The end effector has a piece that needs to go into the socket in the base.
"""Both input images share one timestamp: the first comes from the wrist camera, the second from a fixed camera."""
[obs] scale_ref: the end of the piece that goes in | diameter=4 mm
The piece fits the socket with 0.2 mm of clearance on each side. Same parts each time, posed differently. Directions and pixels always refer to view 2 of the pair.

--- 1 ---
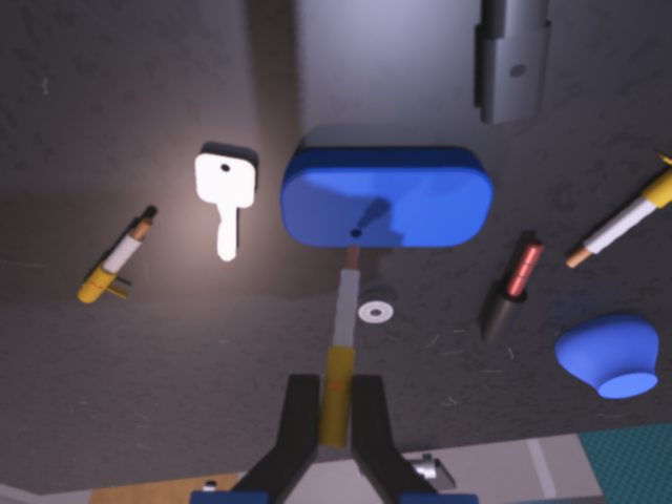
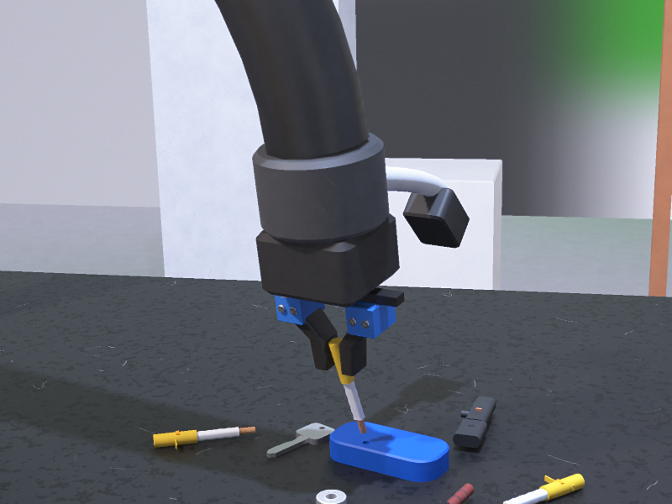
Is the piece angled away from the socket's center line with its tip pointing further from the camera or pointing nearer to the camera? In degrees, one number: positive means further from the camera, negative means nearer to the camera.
10

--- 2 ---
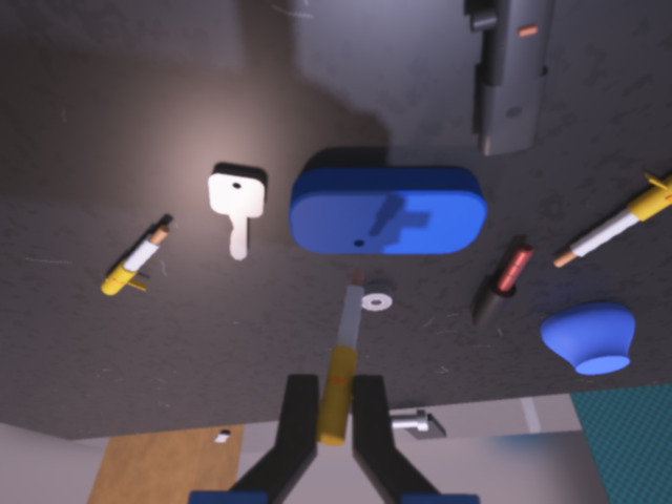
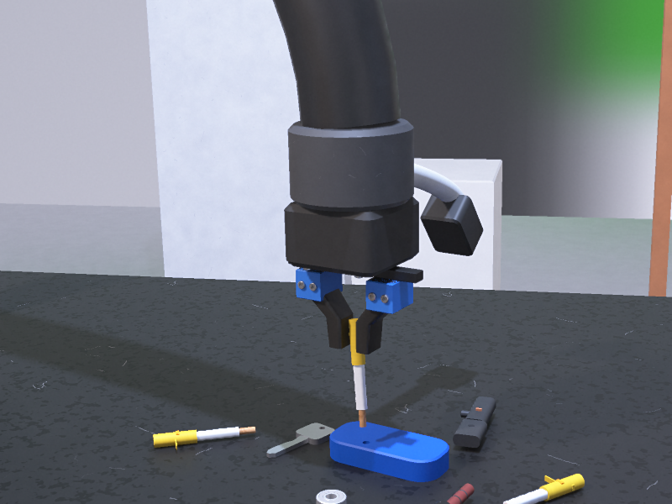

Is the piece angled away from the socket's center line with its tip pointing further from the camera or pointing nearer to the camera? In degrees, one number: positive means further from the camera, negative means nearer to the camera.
-12

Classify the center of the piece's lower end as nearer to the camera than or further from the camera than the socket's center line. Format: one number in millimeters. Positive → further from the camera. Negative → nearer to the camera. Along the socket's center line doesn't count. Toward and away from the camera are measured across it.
-2.4

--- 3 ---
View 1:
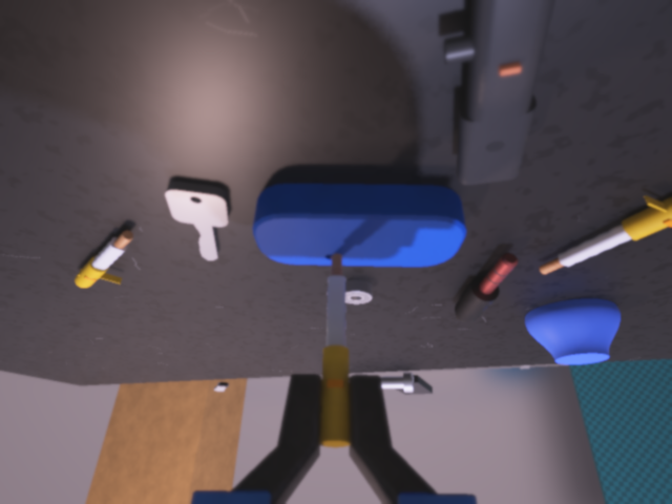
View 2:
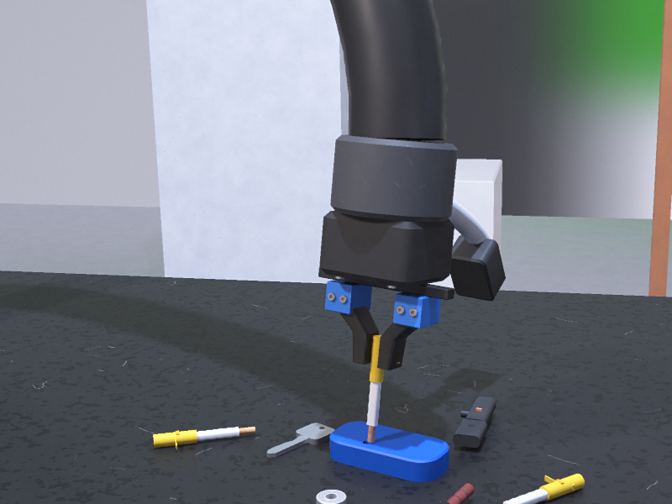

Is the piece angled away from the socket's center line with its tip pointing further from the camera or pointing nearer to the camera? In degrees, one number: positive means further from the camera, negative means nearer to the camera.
-8

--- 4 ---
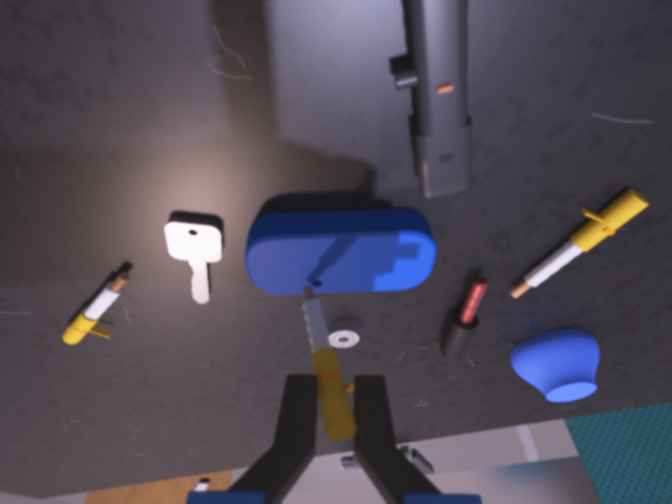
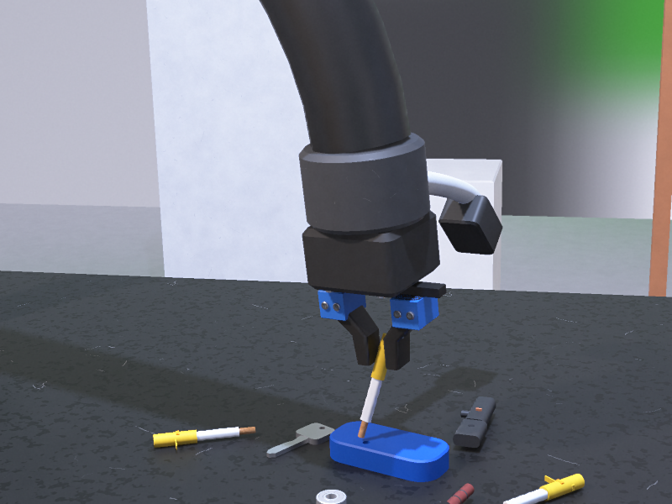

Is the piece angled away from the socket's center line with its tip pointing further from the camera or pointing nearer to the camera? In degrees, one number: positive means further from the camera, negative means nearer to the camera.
-9

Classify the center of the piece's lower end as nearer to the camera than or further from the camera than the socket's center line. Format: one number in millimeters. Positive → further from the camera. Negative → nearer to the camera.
2.1
